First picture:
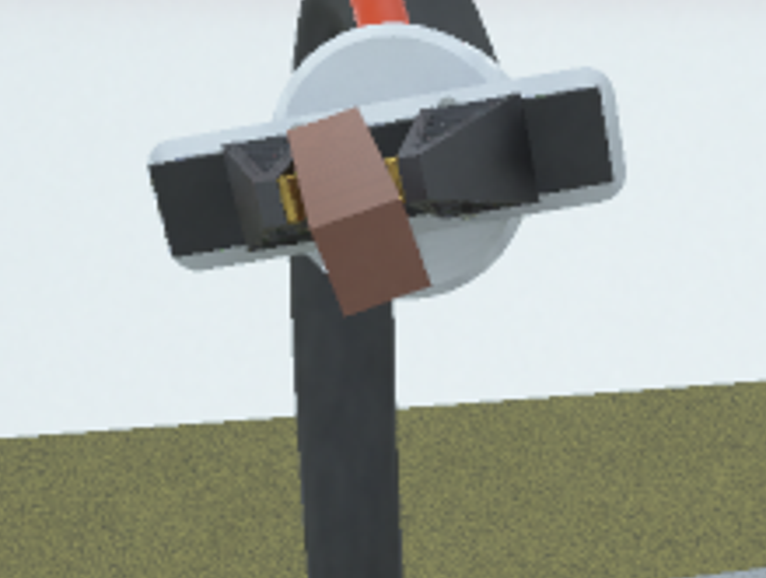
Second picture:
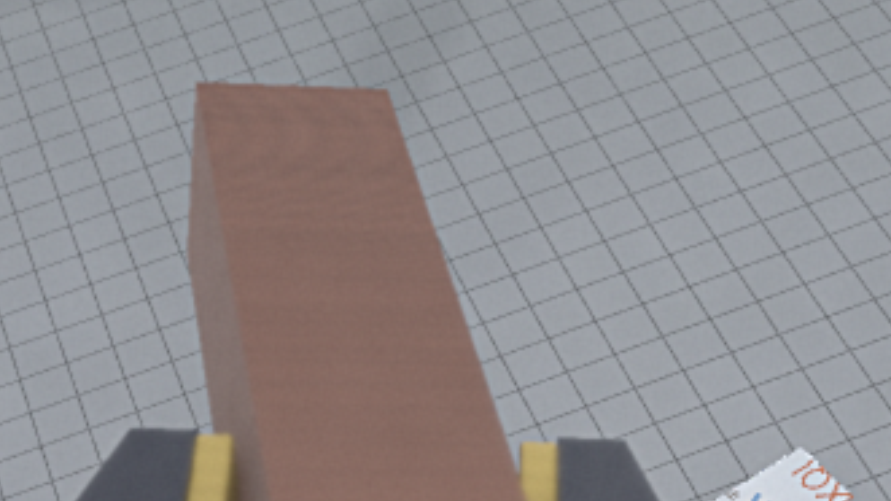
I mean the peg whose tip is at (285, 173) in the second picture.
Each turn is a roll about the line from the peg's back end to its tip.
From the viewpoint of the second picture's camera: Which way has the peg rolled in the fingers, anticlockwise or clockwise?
Clockwise
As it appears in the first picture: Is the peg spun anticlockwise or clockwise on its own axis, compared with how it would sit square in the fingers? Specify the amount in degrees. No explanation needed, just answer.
Anticlockwise, 6.2 degrees
